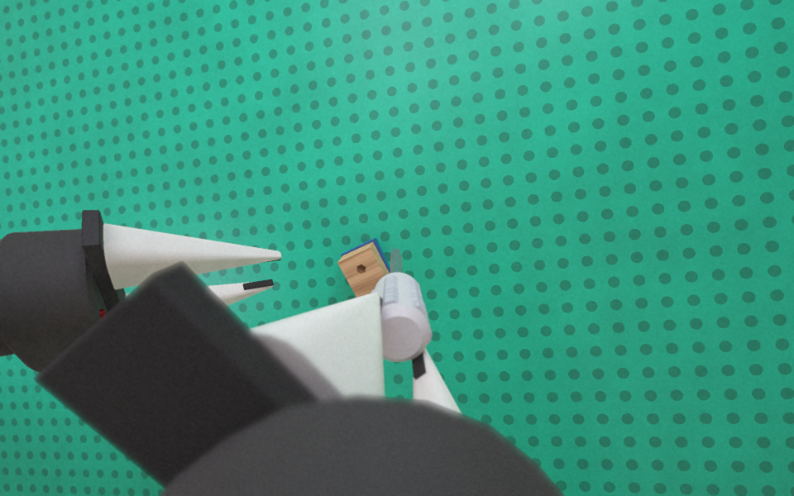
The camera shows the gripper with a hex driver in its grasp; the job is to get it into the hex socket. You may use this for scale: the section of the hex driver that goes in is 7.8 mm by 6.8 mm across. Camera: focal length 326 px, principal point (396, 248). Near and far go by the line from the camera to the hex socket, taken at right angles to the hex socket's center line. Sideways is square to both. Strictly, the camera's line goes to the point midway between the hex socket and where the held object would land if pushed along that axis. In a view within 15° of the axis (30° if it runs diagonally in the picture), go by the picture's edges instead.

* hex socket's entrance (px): (361, 269)
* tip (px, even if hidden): (395, 252)
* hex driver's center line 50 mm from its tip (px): (396, 272)
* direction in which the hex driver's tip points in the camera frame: [-0.01, -0.22, 0.97]
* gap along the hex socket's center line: 3.1 mm
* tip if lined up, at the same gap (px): (360, 270)
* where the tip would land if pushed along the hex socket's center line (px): (396, 251)
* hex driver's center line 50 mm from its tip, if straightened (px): (391, 274)

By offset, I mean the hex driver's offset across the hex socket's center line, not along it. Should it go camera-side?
No.

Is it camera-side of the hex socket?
Yes.

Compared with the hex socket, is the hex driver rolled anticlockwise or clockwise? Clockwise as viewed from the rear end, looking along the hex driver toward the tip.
anticlockwise

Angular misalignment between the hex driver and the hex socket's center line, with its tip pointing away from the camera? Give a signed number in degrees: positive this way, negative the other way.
3

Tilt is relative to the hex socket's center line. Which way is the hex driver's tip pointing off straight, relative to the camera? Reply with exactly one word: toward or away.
away

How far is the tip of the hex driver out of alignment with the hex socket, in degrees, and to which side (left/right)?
3 degrees, left

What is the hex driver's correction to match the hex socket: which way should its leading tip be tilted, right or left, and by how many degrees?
Right, 3 degrees
